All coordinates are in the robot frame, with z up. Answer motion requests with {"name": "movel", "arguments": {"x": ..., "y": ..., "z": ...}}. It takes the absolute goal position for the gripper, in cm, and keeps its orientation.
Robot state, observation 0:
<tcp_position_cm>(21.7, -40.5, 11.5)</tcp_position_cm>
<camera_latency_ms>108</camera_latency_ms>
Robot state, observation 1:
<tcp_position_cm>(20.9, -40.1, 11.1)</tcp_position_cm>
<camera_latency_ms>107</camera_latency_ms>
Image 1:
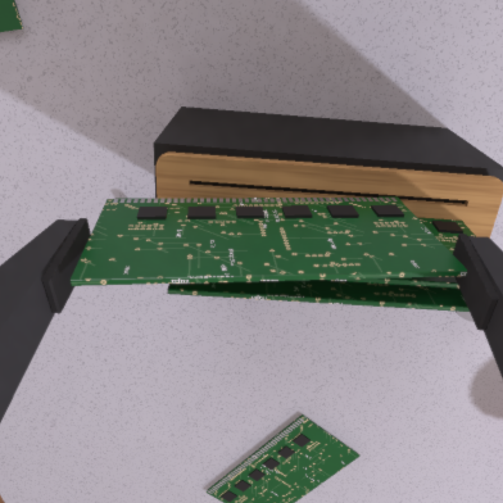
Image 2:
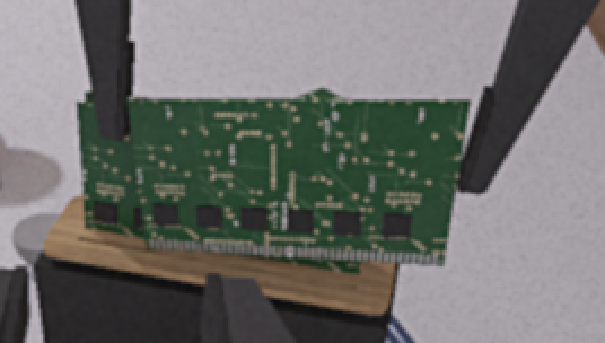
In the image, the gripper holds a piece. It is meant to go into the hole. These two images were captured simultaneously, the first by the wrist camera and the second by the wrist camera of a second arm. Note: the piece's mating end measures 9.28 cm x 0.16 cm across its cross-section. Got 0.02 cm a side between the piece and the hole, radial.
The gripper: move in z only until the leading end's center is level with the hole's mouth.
{"name": "movel", "arguments": {"x": 20.9, "y": -40.1, "z": 10.5}}
